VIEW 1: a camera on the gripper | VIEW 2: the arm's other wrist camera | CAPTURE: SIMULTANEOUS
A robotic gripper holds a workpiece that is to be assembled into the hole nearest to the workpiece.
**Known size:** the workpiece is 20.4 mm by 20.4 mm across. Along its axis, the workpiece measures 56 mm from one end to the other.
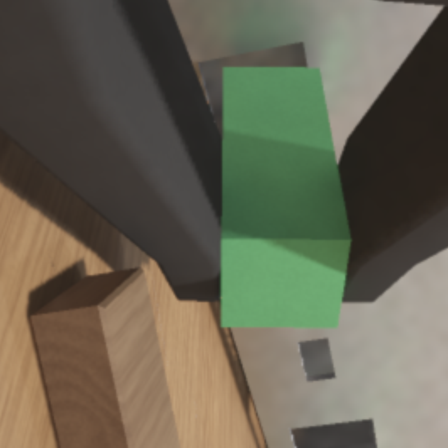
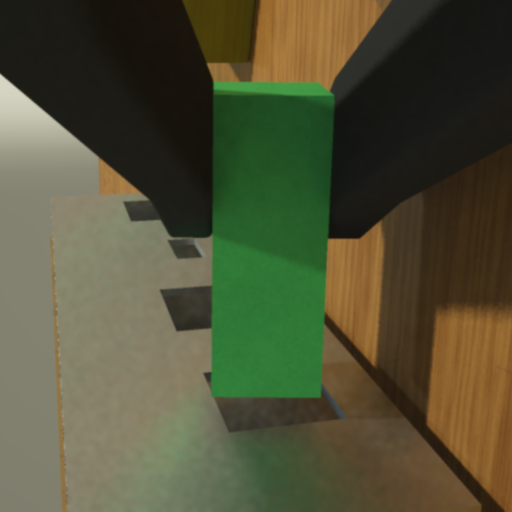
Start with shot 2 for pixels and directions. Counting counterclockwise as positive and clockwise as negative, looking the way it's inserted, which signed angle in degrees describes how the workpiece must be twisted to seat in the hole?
12.8°

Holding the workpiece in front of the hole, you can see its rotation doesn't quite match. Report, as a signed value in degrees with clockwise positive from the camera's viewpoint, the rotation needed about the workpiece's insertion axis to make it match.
-12.8 degrees

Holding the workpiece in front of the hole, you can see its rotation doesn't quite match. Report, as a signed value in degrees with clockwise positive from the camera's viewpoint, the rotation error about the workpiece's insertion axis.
+12.8 degrees

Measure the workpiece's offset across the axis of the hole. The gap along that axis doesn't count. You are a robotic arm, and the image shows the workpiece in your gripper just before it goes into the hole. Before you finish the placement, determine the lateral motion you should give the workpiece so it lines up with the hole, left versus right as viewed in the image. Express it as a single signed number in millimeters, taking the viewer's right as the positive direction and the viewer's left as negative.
+1.8 mm
